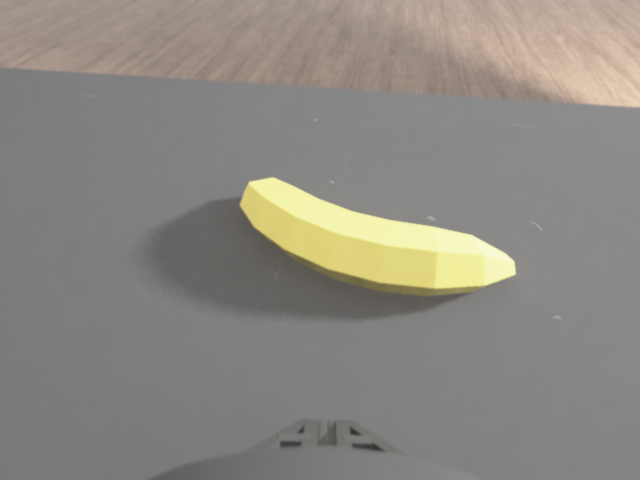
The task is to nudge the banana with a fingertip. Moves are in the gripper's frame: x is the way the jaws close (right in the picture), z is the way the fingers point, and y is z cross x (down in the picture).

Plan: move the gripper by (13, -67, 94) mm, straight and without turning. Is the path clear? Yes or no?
No

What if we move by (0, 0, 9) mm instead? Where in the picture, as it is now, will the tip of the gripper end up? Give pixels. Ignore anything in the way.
(327, 416)

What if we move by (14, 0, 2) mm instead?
(383, 432)

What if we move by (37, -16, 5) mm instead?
(474, 366)
